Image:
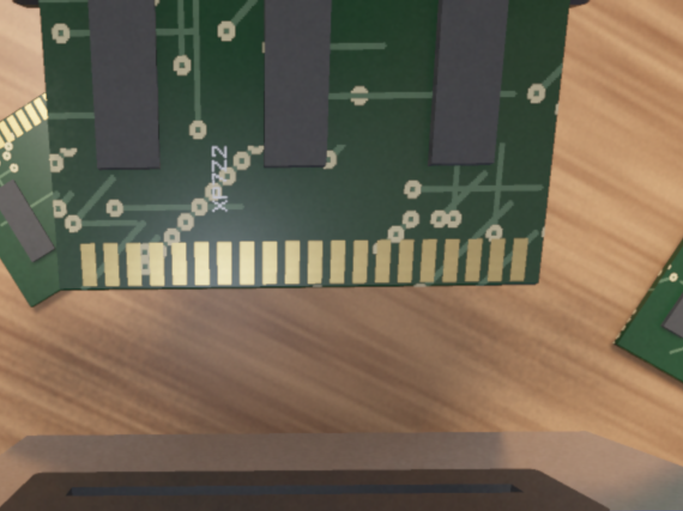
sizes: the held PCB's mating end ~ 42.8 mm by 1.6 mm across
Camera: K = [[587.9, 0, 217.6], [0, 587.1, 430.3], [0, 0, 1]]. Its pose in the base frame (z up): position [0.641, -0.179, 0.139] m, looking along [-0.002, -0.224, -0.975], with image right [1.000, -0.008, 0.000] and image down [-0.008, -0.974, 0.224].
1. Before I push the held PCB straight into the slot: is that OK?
Yes. It's lined up and straight, so push it straight in.

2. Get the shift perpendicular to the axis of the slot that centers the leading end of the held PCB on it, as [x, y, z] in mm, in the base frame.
[-0.1, 0.0, 0.2]

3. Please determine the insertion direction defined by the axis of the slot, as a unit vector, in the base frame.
[0.00, -1.00, 0.00]

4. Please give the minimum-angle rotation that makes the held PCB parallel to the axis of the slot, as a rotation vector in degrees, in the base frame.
[0, 0, 0]

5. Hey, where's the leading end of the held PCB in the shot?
(297, 288)

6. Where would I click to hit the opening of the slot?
(293, 489)

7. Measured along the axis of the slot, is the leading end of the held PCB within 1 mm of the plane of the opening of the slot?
No

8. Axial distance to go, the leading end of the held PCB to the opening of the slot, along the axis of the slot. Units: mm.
19.1 mm
